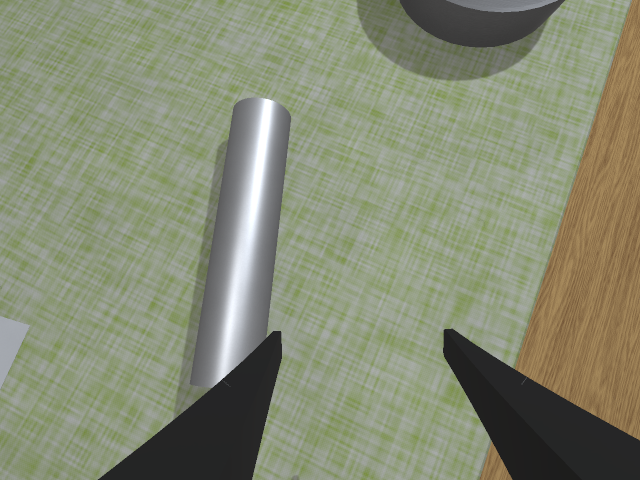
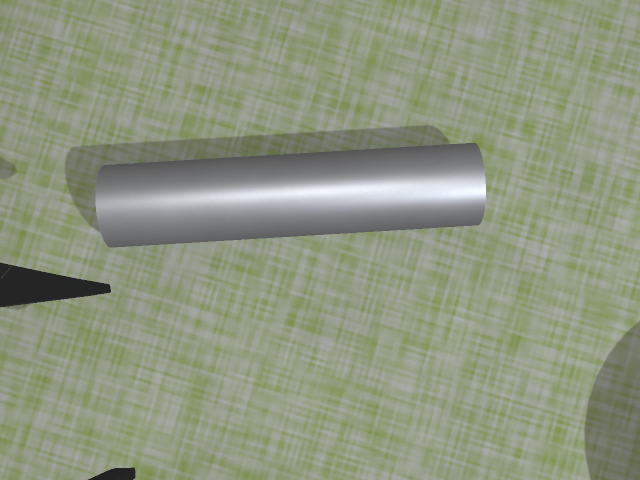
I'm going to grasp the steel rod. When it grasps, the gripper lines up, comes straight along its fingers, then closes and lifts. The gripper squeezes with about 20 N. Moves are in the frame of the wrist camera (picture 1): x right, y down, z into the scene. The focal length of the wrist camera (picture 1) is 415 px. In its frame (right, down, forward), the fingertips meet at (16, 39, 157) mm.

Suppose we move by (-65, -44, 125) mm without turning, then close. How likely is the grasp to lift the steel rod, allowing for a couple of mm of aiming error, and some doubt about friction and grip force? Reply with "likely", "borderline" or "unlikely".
borderline

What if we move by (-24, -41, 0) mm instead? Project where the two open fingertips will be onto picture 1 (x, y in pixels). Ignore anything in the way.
(217, 236) and (378, 232)

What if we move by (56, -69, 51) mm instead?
(401, 181) and (524, 178)

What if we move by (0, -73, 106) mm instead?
(297, 187) and (393, 185)

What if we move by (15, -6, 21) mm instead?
(320, 318) and (464, 316)

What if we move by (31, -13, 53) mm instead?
(351, 292) and (472, 290)

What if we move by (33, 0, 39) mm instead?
(358, 322) and (489, 321)

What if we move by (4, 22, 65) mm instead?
(299, 355) and (414, 353)
